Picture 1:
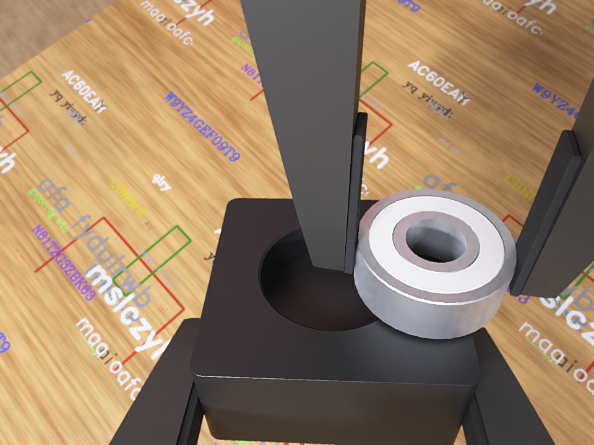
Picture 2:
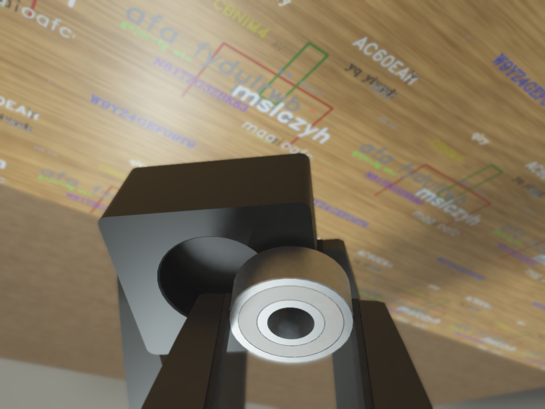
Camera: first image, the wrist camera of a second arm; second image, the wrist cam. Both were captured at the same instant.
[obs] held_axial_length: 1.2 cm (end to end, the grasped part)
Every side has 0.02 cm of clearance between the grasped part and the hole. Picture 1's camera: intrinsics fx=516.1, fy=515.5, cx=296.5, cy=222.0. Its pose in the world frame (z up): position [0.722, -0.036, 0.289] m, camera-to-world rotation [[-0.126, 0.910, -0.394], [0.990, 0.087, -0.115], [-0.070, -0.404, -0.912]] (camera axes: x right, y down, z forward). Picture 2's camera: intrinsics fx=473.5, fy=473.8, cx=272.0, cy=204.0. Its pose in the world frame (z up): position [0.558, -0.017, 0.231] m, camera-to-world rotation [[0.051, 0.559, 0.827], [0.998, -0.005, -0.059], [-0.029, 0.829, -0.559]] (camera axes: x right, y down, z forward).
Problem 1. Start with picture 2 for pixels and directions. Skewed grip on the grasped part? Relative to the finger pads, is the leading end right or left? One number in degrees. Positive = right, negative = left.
0
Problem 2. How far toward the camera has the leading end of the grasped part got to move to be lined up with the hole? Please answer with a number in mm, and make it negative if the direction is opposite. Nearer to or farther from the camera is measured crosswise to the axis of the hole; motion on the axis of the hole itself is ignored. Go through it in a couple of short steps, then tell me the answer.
Picture 2: leading end at (291, 290), hole at (216, 284)
Picture 1: leading end at (426, 275), hole at (331, 269)
Let g be the gap along the axis, d the offset away from picture 2's camera, and s the offset to the right in picture 2
s ≈ 21.5 mm
In picture 2 it looks -2.6 mm out along the axis: 0.69 g + 0.72 d - 0.08 s = -2.6
In picture 1 it looks -0.6 mm out along the axis: 0.67 g - 0.72 d - 0.17 s = -0.6
Solving: g = 1.6 mm, d = -2.8 mm
Final answer: -2.8
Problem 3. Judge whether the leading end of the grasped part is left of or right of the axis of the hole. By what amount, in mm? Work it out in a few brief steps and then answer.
Leading end at (291, 290), hole at (216, 284)
Gap along the axis ≈ 1.6 mm
Pushed straight in, it lands at (291, 287)
Its miss has a component of 74.9 px right
Scale that way ≈ 3.48 px/mm
Offset = 74.9 / 3.48 = 21.5 mm
Final answer: Right, 21.5 mm
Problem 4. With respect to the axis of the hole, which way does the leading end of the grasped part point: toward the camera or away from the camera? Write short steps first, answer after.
If it were straight, the grasped part would be seen about 43° from end-on
It's seen about 45° from end-on
Its rear end leans 45 - 43 = 2° away from the camera, so its leading end points toward the camera
Final answer: Toward
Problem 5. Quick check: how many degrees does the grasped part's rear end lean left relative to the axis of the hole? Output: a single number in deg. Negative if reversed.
-1
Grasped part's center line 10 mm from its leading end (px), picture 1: (434, 246)
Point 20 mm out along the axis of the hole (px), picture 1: (333, 205)
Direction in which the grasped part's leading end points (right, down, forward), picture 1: [0.02, 0.70, 0.71]
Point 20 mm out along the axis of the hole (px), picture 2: (204, 338)
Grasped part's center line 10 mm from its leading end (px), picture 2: (290, 317)
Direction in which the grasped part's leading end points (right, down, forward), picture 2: [0.05, -0.57, 0.82]
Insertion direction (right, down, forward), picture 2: [0.06, -0.54, 0.84]
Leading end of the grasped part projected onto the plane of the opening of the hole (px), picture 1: (425, 280)
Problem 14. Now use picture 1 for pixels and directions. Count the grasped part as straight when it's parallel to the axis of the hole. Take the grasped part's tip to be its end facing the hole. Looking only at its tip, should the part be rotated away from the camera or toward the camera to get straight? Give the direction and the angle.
Toward the camera, 2°
